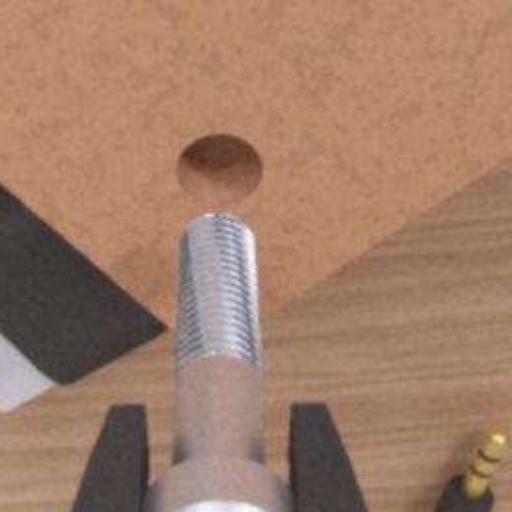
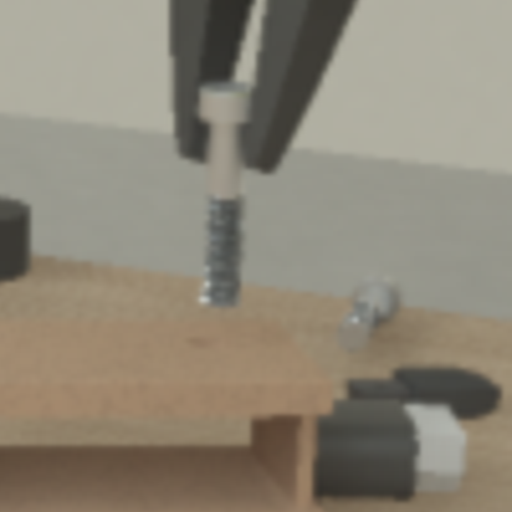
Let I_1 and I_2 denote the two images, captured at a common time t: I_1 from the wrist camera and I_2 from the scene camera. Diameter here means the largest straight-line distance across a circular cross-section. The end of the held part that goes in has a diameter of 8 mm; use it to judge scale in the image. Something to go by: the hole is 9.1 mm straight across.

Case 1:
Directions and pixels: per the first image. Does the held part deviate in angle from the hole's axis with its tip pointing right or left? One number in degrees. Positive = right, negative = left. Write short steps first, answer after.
Tip at (216, 243)
30 mm back along its center line: (218, 438)
If it were straight, that would be at (223, 454)
The difference has a component of 4.4 px left
At about 11.74 px/mm, that's 4.4 / 11.74 = 0.4 mm
Its rear end leans asin(0.4 / 30) = 1° that way, so its tip points right
=> 1
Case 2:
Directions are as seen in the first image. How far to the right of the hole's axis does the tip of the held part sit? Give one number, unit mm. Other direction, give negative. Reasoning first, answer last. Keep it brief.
Tip at (216, 243), hole at (219, 170)
Gap along the axis ≈ 7.6 mm
Pushed straight in, it lands at (215, 201)
Its miss has a component of 5.1 px left
Scale that way ≈ 9.45 px/mm
Offset = 5.1 / 9.45 = 0.5 mm
=> -0.5
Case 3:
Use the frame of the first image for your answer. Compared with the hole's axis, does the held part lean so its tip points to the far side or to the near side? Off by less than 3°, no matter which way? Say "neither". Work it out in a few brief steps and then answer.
If it were straight, the held part would be seen about 37° from end-on
It's seen about 33° from end-on
Its rear end leans 37 - 33 = 4° to the near side, so its tip points to the far side
=> Far side
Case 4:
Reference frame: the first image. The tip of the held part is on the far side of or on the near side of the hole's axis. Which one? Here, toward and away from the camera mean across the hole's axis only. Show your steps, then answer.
The first image: tip at (216, 243), hole at (219, 170)
The second image: tip at (221, 303), hole at (208, 342)
Let g be the gap along the axis, d the offset away from the first image's camera, and s the offset to the right in the first image
s ≈ -0.5 mm
In the first image it looks 7.5 mm out along the axis: 0.56 g + 0.83 d = 7.5
In the second image it looks 8.1 mm out along the axis: 0.97 g + 0.22 d + 0.11 s = 8.1
Solving: g = 7.5 mm, d = 4.0 mm
=> Far side
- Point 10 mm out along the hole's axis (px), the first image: (221, 226)
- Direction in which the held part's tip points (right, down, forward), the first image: [0.01, -0.57, 0.82]
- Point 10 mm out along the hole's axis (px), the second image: (211, 294)
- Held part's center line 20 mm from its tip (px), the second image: (225, 208)
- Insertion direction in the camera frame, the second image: [-0.03, 0.96, 0.27]
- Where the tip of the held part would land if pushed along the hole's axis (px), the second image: (219, 339)
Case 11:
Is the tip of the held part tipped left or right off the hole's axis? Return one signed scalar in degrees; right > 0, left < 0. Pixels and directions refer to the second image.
1
